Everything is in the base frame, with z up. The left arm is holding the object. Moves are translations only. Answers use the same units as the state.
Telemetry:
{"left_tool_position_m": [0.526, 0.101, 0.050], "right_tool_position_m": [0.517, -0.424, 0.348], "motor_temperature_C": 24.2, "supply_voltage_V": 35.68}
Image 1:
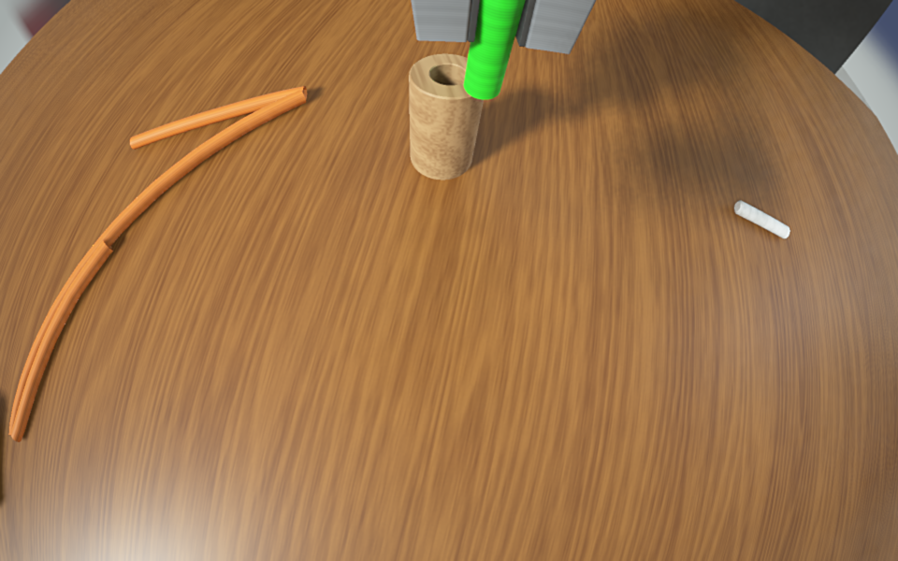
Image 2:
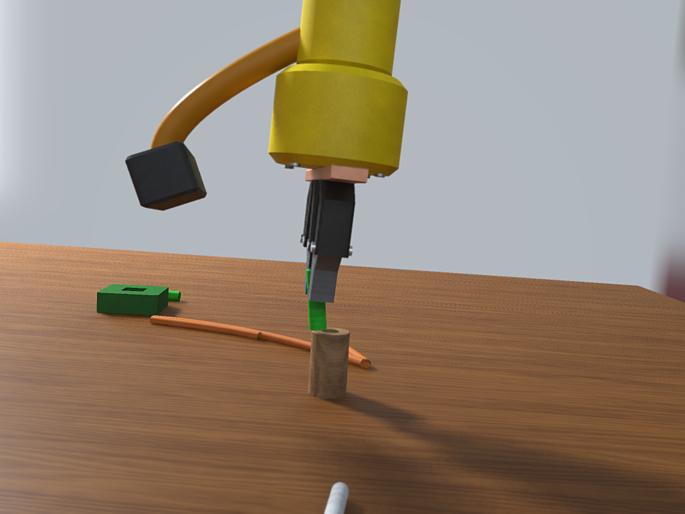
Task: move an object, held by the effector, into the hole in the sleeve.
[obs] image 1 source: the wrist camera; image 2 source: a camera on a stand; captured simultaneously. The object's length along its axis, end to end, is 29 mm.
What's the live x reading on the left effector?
0.526
